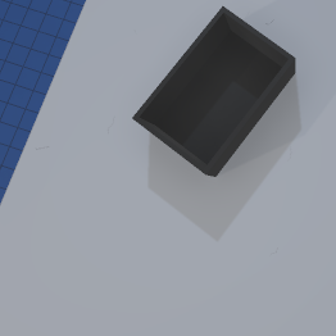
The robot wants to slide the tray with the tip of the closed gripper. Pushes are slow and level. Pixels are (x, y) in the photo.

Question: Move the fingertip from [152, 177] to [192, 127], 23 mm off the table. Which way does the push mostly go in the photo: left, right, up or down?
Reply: up

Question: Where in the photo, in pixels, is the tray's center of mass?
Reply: [220, 95]

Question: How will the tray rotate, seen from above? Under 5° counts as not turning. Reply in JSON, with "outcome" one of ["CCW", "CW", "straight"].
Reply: {"outcome": "straight"}
